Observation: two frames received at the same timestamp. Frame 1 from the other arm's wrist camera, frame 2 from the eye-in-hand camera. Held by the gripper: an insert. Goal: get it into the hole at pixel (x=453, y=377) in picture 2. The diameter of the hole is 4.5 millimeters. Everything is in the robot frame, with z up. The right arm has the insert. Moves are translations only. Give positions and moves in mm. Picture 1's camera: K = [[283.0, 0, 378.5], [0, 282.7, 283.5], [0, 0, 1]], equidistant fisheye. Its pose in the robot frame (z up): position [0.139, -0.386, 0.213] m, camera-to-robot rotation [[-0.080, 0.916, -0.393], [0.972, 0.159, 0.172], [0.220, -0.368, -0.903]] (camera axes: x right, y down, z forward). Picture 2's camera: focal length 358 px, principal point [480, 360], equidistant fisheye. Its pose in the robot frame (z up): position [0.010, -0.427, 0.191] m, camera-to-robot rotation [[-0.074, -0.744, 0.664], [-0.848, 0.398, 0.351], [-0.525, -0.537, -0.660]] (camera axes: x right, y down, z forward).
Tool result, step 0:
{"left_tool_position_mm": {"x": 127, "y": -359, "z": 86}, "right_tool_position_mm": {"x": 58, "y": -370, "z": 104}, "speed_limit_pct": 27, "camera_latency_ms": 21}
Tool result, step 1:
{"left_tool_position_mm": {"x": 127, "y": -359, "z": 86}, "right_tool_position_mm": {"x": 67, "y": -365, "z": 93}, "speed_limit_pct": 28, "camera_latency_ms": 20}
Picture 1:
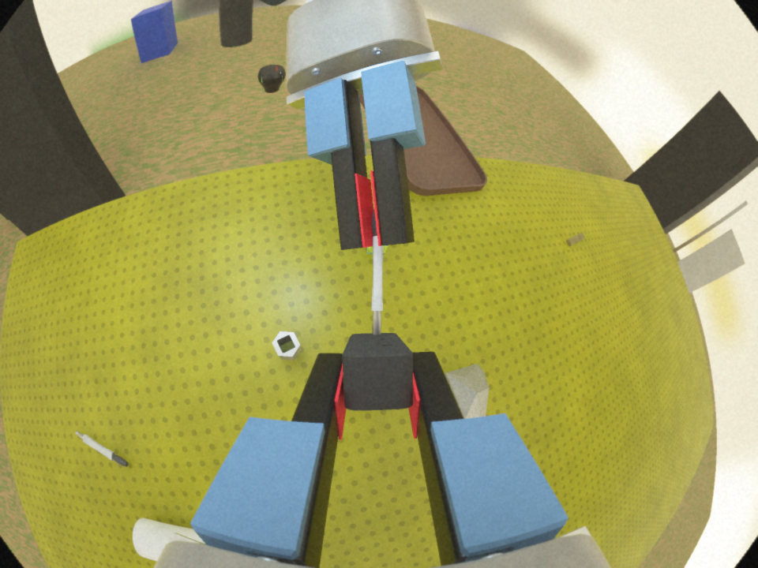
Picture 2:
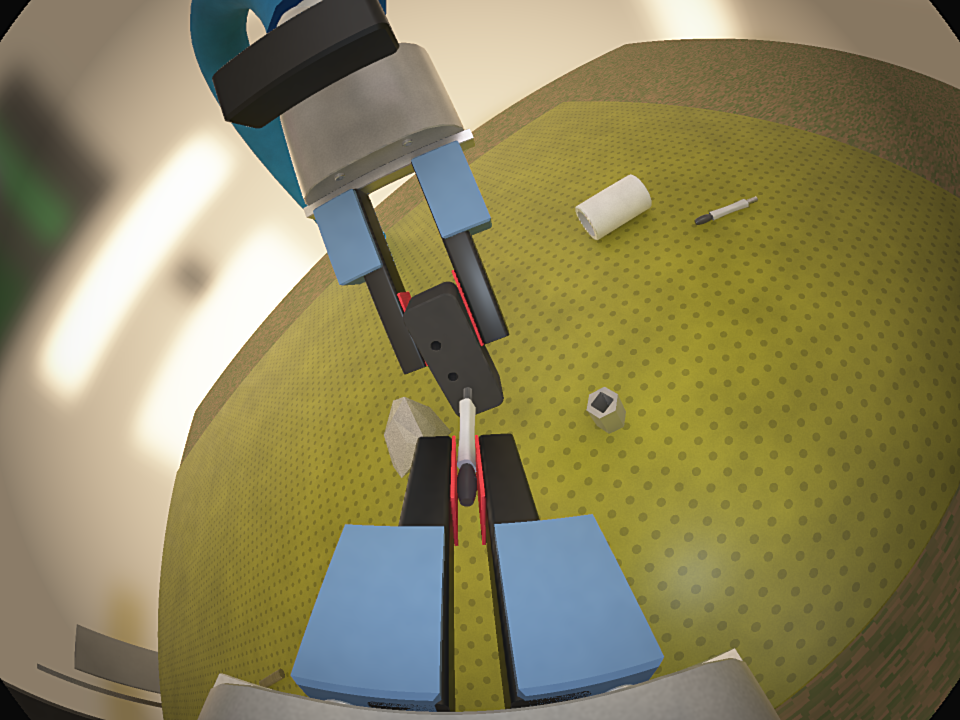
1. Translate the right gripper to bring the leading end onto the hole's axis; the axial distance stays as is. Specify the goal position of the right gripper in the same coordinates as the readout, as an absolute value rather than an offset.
{"x": 70, "y": -363, "z": 102}
